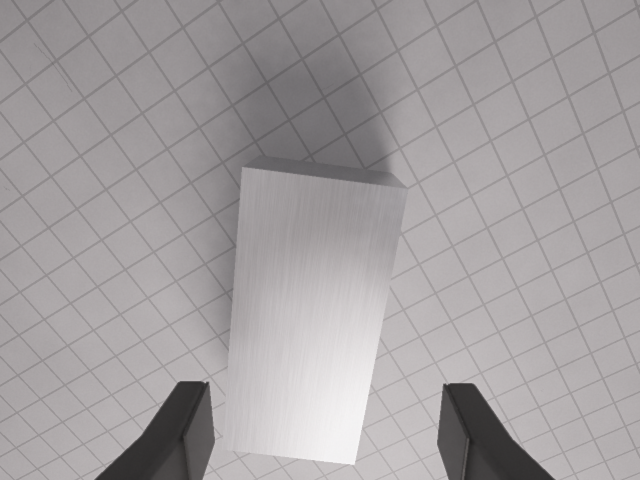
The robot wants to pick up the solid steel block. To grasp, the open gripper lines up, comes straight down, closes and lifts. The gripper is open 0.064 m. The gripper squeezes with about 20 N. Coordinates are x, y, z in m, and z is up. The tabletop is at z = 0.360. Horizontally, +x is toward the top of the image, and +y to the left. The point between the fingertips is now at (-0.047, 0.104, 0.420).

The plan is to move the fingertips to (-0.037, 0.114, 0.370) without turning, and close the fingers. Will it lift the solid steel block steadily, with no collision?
Yes.

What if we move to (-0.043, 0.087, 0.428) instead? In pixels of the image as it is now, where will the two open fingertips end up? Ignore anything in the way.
(266, 421) and (513, 423)

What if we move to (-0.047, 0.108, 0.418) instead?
(199, 408) and (423, 410)

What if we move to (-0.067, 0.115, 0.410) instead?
(192, 441) and (392, 443)
